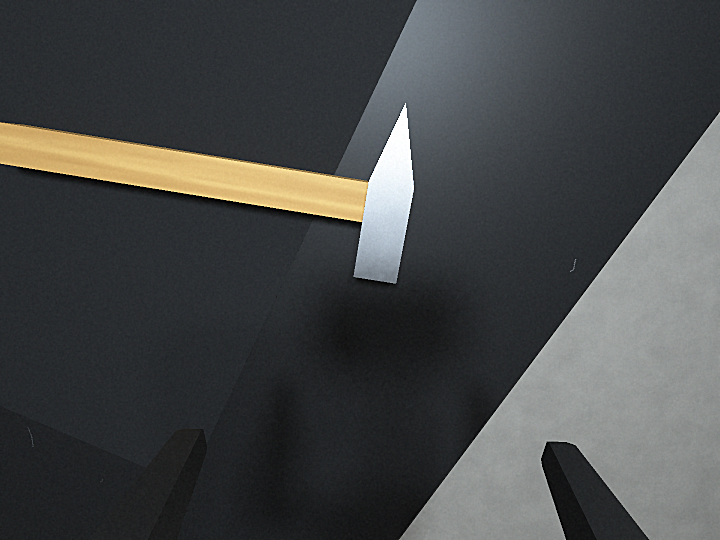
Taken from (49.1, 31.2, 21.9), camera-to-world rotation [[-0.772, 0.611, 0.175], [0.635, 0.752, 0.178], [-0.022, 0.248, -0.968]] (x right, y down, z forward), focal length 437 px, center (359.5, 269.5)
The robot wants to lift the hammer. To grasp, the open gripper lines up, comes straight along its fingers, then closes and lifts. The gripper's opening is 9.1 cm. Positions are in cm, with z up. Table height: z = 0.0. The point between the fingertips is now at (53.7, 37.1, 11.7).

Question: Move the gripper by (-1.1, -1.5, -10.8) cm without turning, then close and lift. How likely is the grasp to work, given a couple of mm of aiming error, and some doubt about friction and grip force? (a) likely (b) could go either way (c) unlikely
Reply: b

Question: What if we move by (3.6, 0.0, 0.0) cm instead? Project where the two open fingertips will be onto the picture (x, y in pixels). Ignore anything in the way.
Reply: (114, 507) and (434, 519)

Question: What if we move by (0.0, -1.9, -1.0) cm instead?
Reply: (172, 371) and (493, 382)

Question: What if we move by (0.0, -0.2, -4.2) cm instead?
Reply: (243, 362) and (495, 370)

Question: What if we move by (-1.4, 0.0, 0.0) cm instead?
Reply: (243, 408) and (590, 420)

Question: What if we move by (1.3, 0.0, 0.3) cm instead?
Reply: (166, 471) and (505, 484)

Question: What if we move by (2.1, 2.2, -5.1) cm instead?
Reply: (254, 425) and (481, 433)
